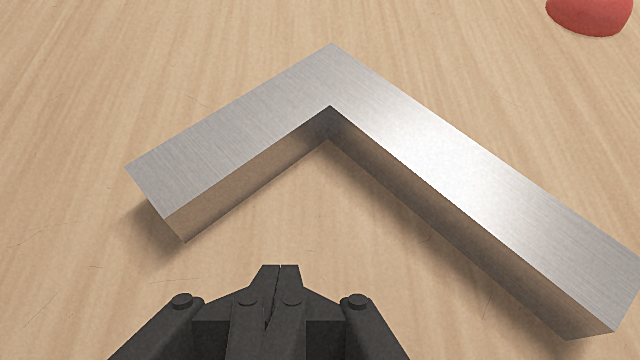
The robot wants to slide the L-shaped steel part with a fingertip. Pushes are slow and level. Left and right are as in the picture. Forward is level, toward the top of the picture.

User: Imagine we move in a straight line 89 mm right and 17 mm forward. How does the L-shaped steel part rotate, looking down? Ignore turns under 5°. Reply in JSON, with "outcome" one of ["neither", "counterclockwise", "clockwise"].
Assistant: {"outcome": "counterclockwise"}

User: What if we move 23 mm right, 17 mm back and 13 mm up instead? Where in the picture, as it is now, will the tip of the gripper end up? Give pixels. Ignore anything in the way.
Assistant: (367, 350)

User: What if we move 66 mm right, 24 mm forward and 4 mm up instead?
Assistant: (485, 213)
